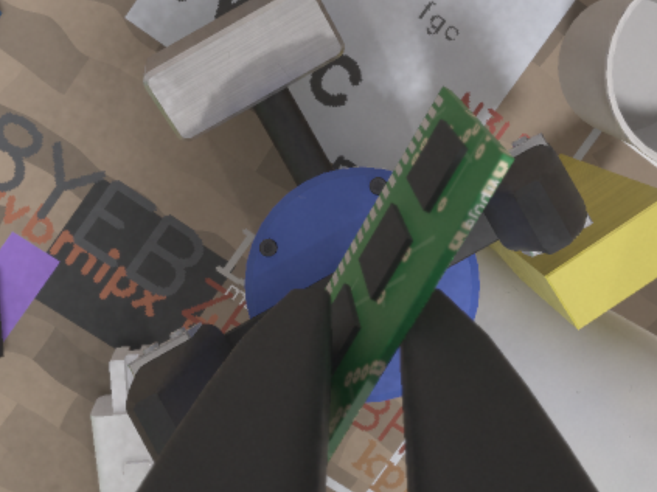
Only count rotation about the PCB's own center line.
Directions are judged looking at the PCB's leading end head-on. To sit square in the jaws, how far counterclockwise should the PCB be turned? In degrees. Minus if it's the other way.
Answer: -29
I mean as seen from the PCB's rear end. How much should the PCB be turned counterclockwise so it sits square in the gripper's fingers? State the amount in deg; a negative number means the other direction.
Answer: 29
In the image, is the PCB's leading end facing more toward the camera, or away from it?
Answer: away
